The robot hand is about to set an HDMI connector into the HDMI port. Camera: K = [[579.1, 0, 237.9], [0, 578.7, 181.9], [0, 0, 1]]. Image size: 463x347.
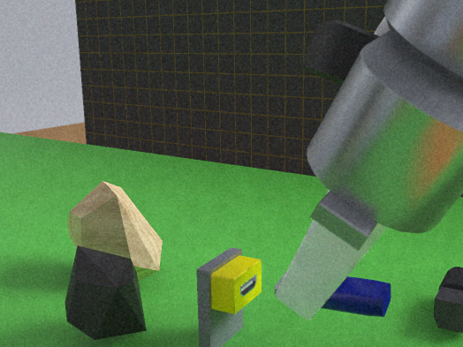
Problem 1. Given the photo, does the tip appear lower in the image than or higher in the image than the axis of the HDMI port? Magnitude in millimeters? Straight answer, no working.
Higher, 3.7 mm
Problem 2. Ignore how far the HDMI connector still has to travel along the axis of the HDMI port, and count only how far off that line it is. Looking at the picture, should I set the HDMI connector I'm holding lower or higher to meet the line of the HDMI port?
lower
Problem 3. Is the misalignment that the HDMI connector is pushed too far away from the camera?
No
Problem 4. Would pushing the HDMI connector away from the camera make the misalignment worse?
No
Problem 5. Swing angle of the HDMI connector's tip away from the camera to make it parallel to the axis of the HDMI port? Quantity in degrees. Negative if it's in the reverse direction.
1.6
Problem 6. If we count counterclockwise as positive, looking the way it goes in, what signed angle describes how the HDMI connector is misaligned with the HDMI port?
9.7°
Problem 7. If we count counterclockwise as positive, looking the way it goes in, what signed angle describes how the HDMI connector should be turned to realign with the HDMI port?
-9.7°
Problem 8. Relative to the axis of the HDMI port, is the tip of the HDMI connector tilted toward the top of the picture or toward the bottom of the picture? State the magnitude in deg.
Down, 3.2°
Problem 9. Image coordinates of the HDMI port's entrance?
(248, 286)
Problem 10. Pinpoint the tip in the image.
(280, 284)
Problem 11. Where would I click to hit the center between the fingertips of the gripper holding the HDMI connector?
(301, 296)
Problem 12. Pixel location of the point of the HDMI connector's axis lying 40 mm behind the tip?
(372, 297)
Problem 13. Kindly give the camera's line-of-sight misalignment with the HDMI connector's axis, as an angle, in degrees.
69.1°
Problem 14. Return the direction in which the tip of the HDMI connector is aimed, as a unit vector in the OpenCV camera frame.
[-0.90, -0.06, 0.44]
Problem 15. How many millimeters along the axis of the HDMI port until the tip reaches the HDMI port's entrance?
15.7 mm
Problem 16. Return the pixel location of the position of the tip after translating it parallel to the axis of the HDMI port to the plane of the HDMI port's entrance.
(248, 277)
